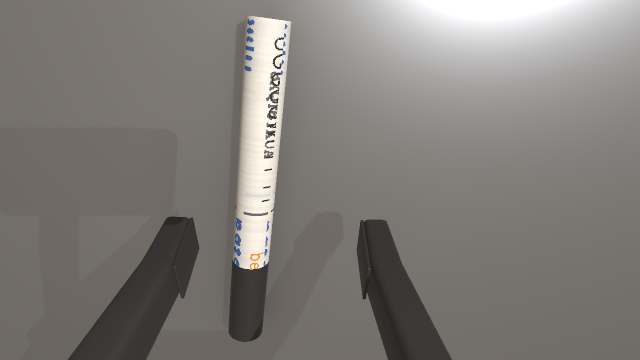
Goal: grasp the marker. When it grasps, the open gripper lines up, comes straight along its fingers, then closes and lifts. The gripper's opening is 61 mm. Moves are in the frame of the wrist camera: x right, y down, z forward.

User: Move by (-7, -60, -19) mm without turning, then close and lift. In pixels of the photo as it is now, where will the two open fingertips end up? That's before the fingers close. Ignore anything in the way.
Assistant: (157, 57) and (343, 63)

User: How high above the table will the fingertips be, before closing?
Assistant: 23 mm

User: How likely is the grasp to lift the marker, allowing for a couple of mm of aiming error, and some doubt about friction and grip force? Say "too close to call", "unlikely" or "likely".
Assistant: unlikely
